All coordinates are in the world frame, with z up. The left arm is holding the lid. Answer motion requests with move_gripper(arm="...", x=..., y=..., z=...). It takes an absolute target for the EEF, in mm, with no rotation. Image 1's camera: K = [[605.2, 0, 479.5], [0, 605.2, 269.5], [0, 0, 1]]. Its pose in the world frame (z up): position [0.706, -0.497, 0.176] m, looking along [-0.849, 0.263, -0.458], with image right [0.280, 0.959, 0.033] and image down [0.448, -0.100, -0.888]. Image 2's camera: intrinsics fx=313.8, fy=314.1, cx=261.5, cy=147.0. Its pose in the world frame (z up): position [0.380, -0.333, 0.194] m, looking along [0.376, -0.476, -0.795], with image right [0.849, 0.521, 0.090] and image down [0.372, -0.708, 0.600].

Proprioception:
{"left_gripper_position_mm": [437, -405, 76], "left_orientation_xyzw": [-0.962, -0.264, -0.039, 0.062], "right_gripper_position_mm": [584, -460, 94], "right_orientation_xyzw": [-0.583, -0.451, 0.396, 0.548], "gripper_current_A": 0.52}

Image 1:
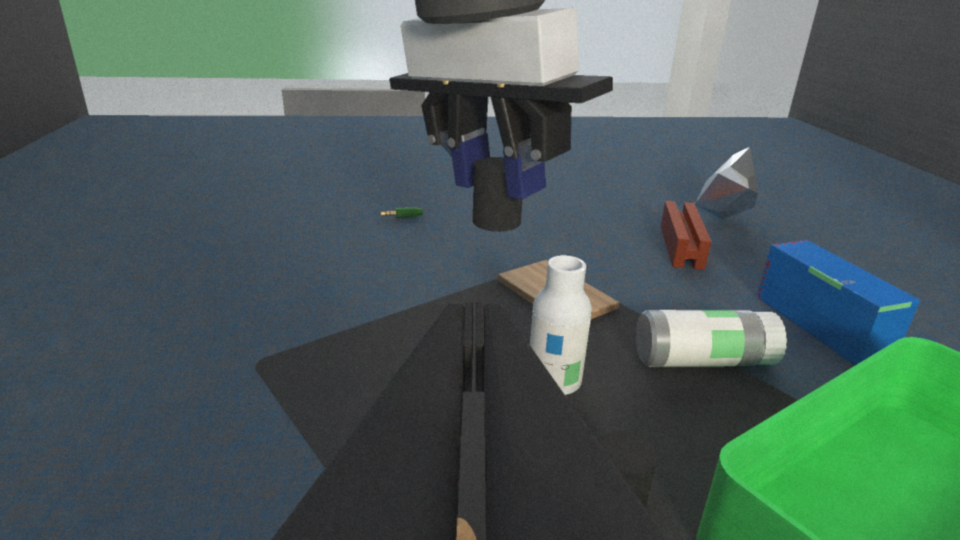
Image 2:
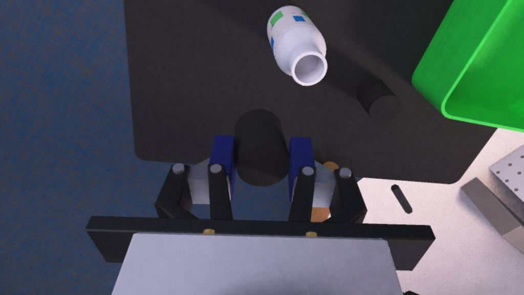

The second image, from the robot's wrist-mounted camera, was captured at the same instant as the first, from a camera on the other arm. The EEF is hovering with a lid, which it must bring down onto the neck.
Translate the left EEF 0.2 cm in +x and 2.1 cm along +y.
move_gripper(arm="left", x=439, y=-384, z=76)
